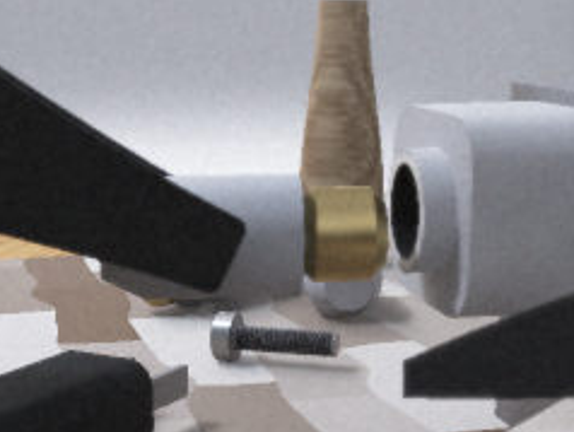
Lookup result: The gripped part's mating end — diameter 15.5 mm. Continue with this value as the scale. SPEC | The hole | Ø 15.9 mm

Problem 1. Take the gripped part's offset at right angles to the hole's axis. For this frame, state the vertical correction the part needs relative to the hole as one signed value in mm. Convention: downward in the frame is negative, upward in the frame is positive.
+3.4 mm
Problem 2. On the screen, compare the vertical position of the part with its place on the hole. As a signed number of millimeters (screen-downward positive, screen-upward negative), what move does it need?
-3.4 mm
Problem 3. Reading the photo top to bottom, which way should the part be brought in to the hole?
Toward the top
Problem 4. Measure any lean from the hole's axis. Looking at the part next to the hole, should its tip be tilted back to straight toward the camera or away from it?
Its tip should be tilted back away from the camera.
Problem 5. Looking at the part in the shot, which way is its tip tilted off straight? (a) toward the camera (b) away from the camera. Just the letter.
a
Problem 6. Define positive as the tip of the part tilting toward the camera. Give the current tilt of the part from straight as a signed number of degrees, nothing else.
7
